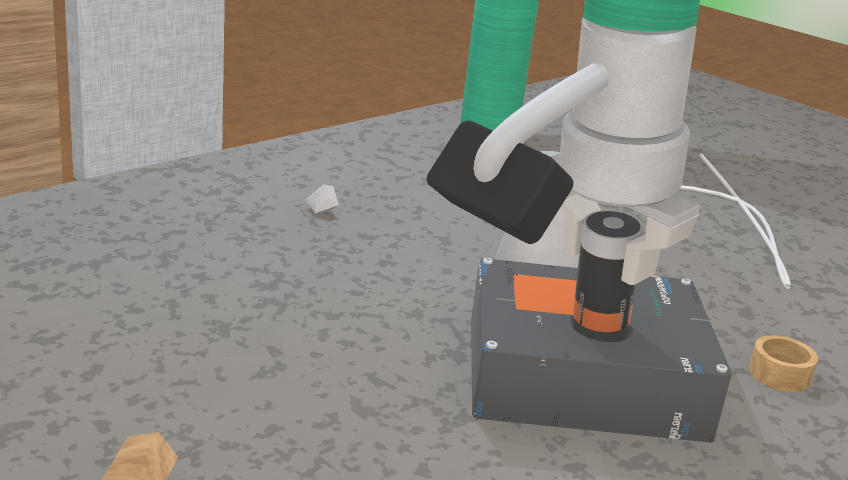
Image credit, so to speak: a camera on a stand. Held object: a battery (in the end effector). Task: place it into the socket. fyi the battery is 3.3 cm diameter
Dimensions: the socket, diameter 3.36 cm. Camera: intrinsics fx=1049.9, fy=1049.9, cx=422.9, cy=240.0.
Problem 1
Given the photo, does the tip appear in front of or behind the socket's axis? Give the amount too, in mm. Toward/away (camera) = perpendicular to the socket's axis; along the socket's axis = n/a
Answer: Behind, 1 mm
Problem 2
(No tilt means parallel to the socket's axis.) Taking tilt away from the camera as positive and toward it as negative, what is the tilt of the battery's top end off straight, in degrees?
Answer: -5.2°
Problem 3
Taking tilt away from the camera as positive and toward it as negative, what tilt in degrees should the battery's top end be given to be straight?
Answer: +5.2°
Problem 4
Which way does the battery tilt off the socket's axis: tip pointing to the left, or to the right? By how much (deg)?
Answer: Right, 3.3 degrees
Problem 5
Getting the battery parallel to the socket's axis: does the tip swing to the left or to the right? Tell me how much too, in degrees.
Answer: Left, 3.3 degrees
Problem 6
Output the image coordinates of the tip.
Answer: (601,316)
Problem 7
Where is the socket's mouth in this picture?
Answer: (601,325)
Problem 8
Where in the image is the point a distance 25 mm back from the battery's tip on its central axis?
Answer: (606,279)
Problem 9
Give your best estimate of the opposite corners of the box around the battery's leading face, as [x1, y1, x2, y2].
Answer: [573, 300, 630, 332]
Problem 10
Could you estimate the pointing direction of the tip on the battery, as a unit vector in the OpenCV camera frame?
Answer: [-0.02, 0.87, 0.50]
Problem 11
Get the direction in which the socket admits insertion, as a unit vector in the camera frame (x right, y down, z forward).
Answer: [-0.10, 0.90, 0.43]
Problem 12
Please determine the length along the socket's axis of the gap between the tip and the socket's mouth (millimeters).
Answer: 6 mm
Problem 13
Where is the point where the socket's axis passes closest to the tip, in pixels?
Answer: (602,317)
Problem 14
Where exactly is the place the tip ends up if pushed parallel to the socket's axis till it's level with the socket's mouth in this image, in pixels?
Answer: (600,324)
